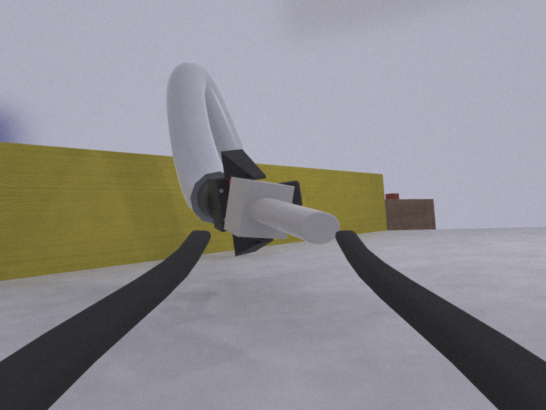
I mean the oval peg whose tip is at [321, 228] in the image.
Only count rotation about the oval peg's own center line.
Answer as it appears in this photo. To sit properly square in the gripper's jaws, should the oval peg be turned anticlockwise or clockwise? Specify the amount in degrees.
15.5° anticlockwise
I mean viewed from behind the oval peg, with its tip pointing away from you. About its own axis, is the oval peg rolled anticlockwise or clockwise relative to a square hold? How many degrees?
15.5° anticlockwise
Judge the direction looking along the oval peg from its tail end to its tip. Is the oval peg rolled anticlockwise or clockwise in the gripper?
Anticlockwise
